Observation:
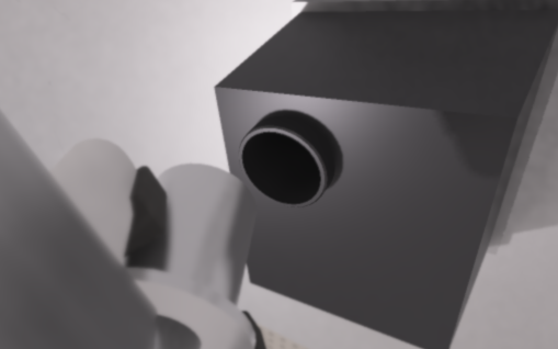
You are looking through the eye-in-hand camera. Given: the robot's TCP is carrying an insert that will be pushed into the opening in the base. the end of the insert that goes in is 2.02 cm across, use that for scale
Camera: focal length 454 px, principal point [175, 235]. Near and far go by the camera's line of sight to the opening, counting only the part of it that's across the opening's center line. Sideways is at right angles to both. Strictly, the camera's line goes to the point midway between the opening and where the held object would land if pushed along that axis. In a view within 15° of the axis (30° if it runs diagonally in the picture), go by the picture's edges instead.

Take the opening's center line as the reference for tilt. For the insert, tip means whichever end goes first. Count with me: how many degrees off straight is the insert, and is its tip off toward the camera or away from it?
11 degrees, away from the camera.
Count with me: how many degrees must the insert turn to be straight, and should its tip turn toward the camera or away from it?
11 degrees, toward the camera.
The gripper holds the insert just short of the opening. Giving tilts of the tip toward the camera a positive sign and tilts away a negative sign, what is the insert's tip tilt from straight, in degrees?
-11°
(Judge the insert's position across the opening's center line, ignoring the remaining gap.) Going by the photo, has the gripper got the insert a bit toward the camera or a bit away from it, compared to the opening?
A bit toward the camera, 9.1 mm.
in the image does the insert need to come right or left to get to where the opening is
right
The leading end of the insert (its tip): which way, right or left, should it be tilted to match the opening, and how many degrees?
Right, 19°
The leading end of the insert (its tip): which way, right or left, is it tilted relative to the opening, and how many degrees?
Left, 19°
